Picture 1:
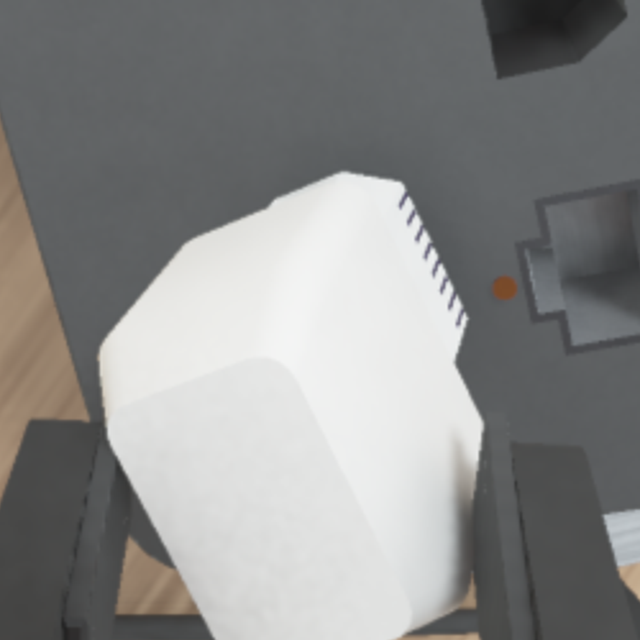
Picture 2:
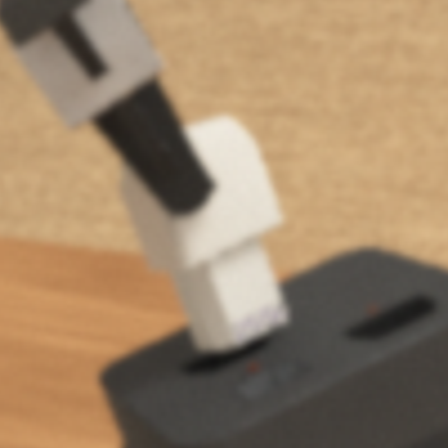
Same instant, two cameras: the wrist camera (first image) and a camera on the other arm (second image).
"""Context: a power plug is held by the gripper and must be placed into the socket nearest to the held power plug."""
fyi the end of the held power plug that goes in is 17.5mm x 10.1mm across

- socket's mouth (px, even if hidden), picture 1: (362, 313)
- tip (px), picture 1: (378, 271)
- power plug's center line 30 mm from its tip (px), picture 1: (296, 443)
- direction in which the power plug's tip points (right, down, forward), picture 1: [0.24, -0.30, 0.92]
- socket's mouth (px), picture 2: (228, 354)
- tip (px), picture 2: (248, 331)
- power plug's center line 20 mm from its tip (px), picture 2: (212, 234)
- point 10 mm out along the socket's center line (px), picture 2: (212, 307)
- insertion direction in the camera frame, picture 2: [0.31, 0.89, 0.34]
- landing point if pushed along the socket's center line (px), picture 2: (254, 347)
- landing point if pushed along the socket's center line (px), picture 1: (379, 257)

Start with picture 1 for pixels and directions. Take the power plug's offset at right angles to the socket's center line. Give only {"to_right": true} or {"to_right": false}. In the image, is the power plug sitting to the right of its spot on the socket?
{"to_right": true}

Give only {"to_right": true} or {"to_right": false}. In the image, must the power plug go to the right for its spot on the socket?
{"to_right": false}

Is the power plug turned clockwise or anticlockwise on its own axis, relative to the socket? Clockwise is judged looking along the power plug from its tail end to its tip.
anticlockwise

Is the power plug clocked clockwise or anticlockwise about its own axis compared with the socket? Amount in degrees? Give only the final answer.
anticlockwise, 13 degrees

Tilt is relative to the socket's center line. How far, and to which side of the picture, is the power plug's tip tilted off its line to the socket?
7° to the right

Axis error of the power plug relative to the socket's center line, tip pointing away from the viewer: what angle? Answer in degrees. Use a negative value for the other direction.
-1

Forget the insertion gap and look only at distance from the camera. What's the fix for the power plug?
Move it away from the camera.

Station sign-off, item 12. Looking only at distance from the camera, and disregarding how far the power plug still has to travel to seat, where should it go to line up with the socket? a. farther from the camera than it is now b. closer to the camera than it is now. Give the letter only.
a

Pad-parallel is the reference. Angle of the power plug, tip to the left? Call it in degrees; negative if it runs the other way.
-12
